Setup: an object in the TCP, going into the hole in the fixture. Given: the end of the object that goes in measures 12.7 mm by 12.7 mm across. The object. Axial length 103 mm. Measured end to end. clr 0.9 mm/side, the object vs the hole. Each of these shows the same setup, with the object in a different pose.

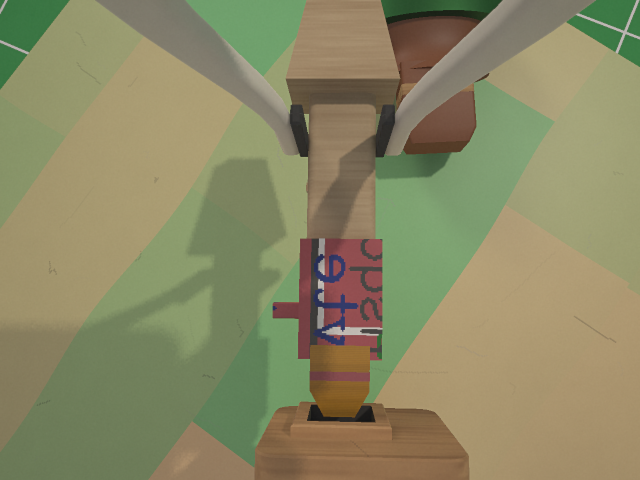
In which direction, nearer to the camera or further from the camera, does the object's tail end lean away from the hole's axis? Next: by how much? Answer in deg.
0 degrees

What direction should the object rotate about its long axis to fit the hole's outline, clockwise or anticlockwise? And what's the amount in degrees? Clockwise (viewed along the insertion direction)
0 degrees

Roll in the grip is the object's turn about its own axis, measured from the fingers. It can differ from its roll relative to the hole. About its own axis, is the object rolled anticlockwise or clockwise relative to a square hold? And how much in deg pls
0 degrees
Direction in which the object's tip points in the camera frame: [-0.01, 0.99, -0.11]

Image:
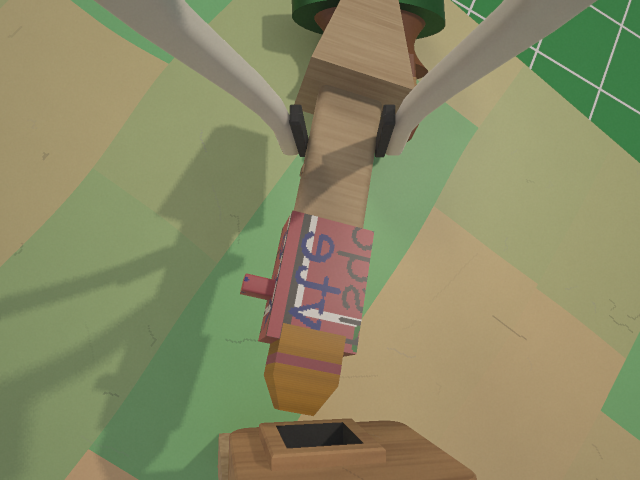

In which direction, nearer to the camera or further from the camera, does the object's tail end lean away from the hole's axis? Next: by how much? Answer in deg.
Further, 13 degrees

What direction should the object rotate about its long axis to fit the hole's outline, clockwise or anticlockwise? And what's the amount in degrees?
0 degrees

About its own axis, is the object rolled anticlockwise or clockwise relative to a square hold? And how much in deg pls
Anticlockwise, 17 degrees
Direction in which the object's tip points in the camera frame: [-0.17, 0.93, -0.33]

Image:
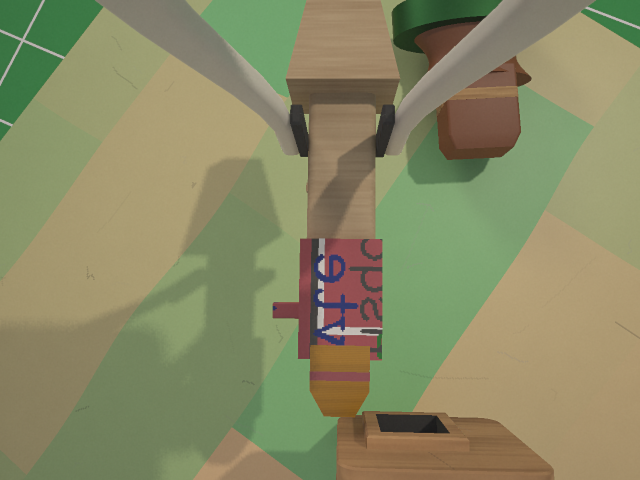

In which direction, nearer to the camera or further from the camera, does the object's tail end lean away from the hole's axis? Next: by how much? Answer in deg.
0 degrees

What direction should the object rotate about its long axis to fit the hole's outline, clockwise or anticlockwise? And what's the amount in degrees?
0 degrees

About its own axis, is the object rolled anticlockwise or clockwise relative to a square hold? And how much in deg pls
0 degrees
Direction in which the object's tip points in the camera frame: [-0.01, 0.99, -0.11]

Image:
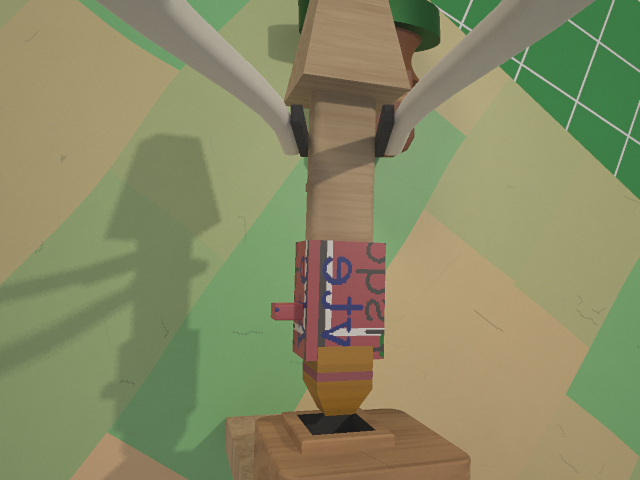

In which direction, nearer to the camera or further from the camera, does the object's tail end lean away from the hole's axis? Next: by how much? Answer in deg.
0 degrees

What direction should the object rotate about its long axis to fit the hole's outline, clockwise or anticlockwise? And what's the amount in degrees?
0 degrees

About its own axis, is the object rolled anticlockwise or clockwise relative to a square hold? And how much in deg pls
Anticlockwise, 19 degrees
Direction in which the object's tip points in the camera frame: [-0.03, 1.00, -0.06]

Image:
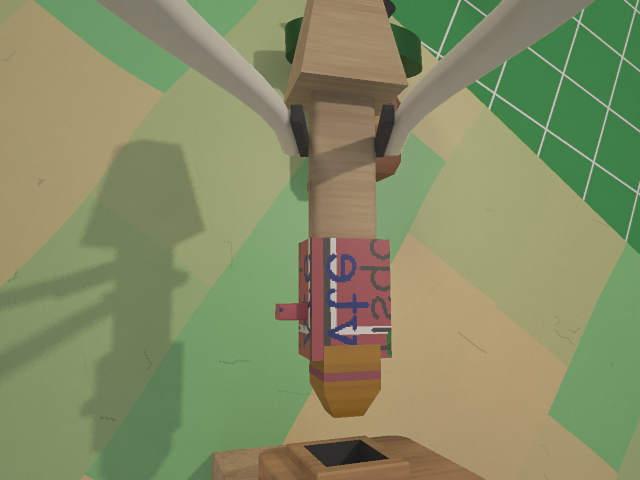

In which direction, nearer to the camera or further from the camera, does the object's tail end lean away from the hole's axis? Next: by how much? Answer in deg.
0 degrees

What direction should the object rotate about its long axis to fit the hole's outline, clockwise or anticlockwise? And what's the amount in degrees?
Anticlockwise, 5 degrees

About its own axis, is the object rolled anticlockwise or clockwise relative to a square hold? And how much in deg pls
Anticlockwise, 18 degrees
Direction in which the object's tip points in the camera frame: [0.00, 0.99, -0.11]

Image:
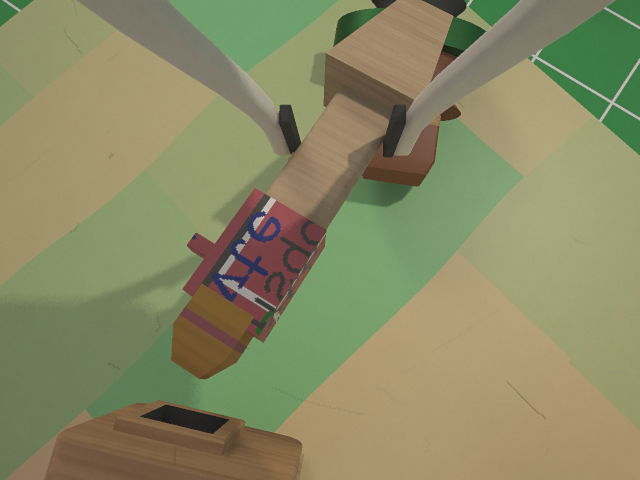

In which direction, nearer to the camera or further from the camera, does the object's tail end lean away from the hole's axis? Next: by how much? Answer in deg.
Further, 3 degrees

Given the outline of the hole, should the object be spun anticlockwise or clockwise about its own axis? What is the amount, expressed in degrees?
0 degrees

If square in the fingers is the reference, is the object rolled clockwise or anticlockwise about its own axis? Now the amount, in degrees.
Anticlockwise, 4 degrees
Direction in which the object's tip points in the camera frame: [-0.52, 0.81, -0.27]
